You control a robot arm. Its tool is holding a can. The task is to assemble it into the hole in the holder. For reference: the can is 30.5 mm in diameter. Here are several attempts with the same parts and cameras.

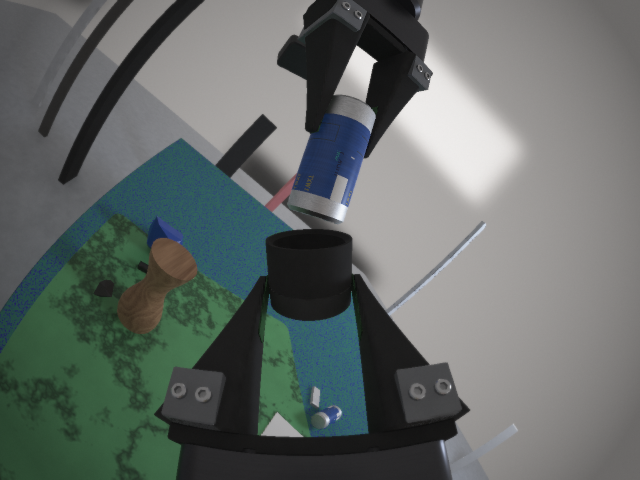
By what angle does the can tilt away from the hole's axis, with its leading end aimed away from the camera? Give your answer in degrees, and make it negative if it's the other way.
-10
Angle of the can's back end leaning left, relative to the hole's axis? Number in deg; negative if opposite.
-19
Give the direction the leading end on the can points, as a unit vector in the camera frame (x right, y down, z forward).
[-0.30, 0.95, 0.06]

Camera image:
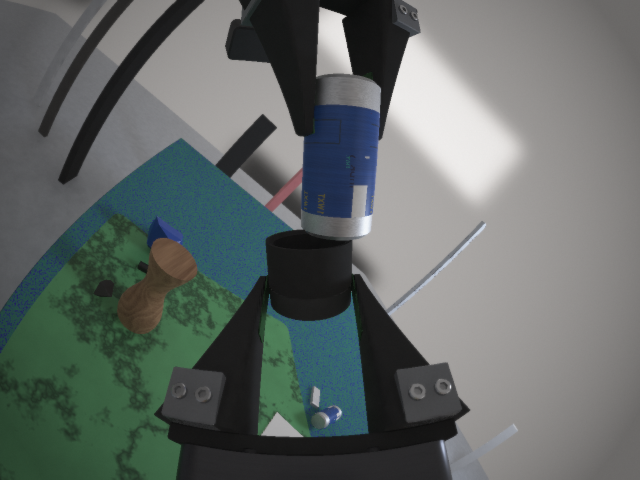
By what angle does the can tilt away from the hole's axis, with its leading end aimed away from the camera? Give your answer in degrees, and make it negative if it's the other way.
+4
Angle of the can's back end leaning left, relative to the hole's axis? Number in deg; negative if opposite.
-4
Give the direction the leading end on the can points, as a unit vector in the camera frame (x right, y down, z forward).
[-0.05, 0.95, 0.31]

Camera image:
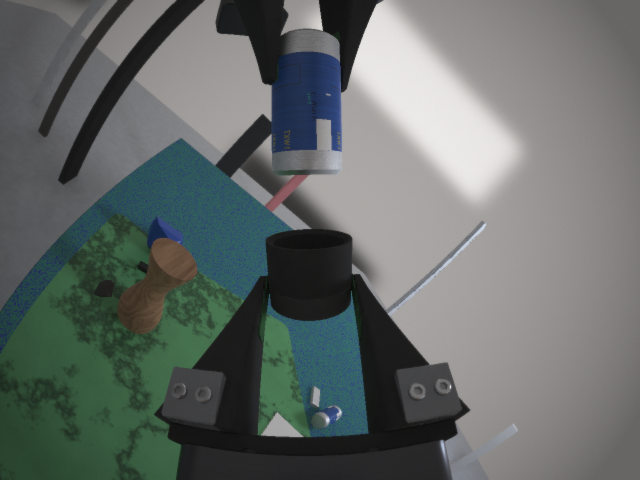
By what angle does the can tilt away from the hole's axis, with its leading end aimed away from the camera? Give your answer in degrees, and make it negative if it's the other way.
0
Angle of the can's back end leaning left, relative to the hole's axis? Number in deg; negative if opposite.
0
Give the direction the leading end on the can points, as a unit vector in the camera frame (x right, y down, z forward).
[0.02, 0.97, 0.25]

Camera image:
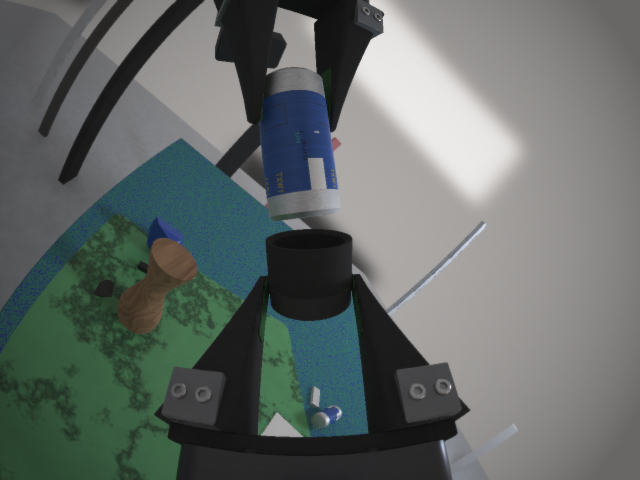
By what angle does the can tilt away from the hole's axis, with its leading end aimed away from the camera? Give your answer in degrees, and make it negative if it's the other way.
-10
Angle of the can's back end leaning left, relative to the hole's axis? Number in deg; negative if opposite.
+6
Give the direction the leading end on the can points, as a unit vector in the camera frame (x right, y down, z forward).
[0.13, 0.99, 0.08]

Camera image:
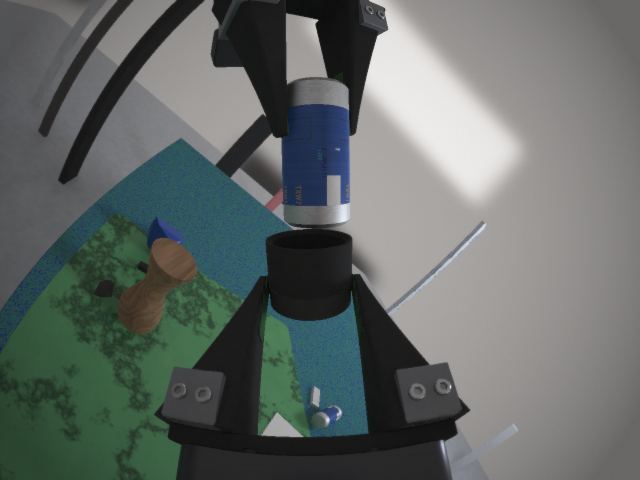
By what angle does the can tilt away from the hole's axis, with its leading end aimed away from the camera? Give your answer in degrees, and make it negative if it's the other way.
0
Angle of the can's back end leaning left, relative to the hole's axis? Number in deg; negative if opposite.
0
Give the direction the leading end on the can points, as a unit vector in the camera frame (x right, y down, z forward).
[0.02, 0.97, 0.25]

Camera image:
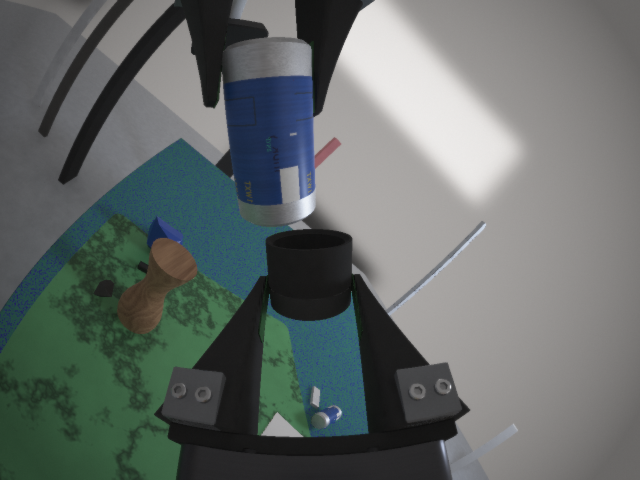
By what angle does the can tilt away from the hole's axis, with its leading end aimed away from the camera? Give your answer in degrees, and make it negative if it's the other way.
+18
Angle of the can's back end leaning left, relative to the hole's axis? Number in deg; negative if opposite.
+2
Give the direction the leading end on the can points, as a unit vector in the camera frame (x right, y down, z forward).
[0.02, 0.84, 0.54]

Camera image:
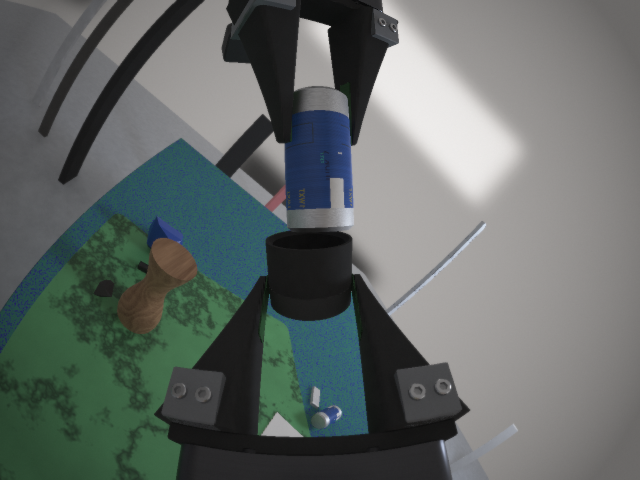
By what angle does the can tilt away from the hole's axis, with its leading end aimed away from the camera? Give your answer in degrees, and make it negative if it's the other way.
-9
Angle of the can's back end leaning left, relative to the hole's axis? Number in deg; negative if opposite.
+1
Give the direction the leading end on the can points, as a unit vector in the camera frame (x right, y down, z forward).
[0.04, 0.99, 0.10]

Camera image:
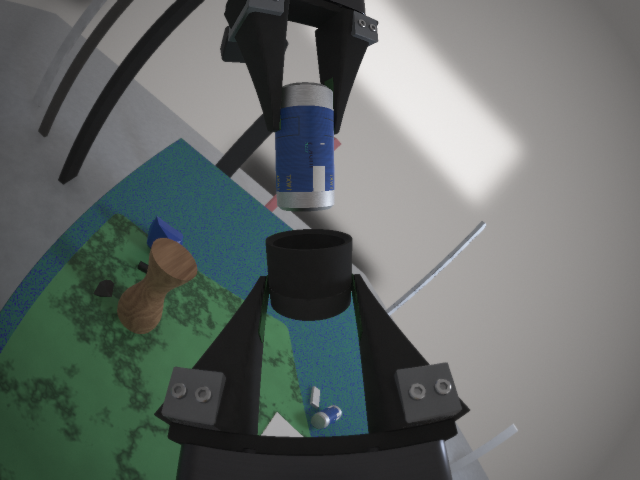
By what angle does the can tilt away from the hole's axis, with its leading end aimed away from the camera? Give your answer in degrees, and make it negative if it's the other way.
0
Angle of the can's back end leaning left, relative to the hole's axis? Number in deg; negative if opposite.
0
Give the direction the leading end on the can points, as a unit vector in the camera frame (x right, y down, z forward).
[0.02, 0.97, 0.25]
